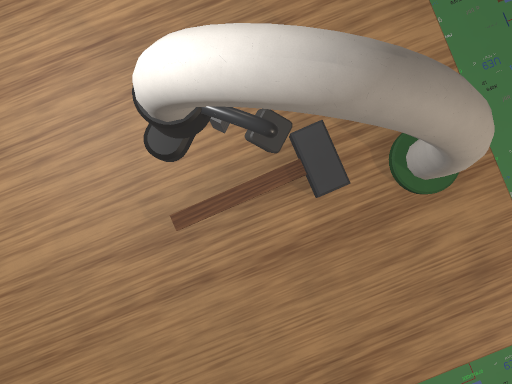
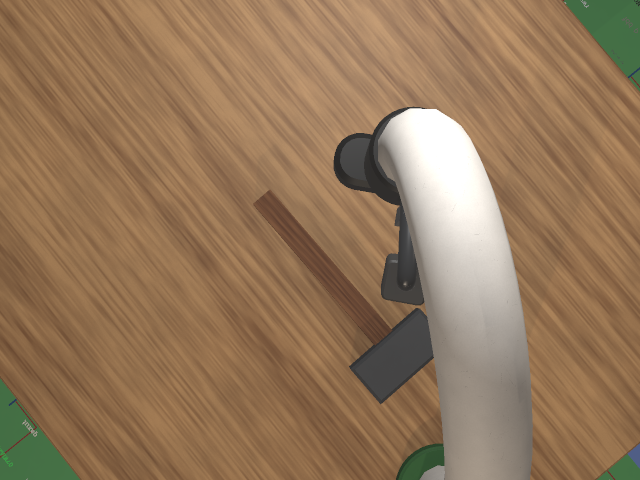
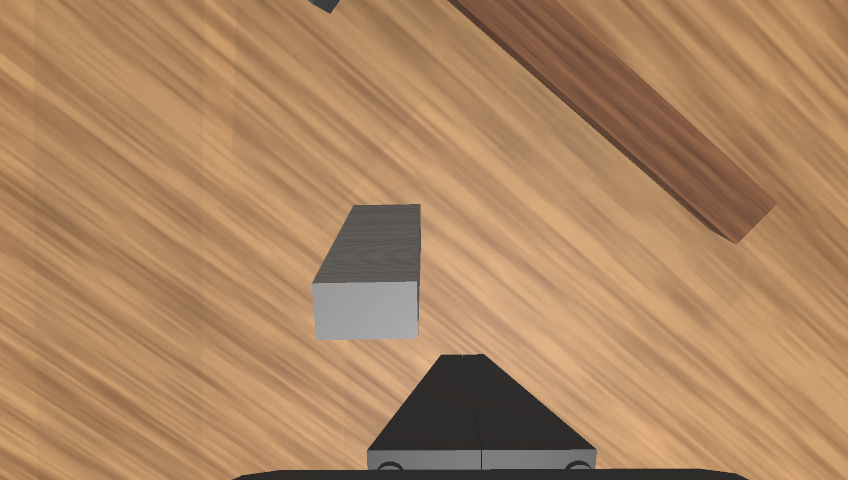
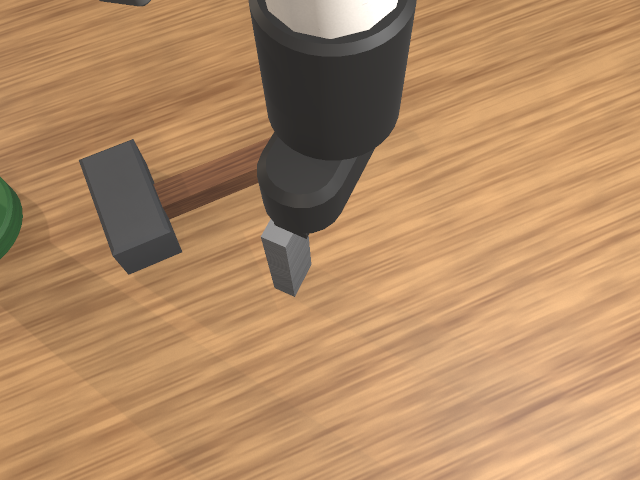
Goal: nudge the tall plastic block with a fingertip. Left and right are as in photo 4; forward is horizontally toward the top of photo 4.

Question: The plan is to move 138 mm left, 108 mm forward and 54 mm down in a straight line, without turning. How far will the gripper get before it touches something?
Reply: All the way
